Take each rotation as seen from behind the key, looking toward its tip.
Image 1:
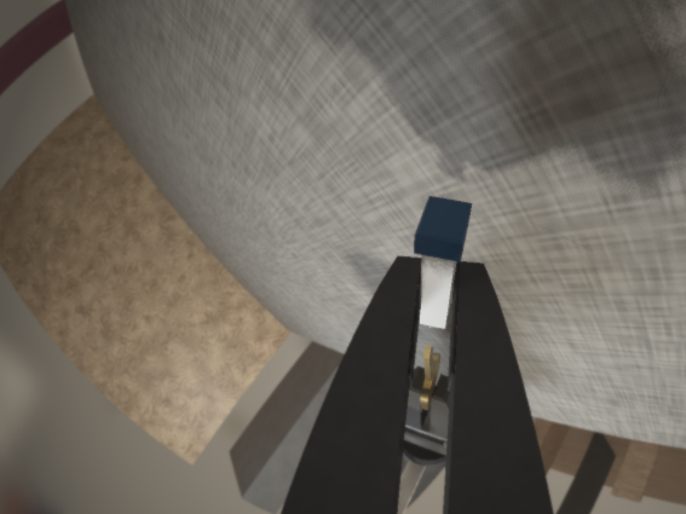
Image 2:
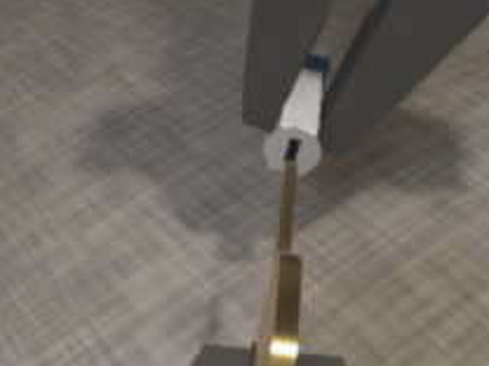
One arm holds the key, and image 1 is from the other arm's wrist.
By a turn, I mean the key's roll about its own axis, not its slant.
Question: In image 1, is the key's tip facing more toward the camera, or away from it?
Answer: Toward
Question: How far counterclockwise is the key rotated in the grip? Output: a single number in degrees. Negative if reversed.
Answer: -7
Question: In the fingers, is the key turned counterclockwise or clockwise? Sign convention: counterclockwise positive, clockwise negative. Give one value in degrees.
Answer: -7
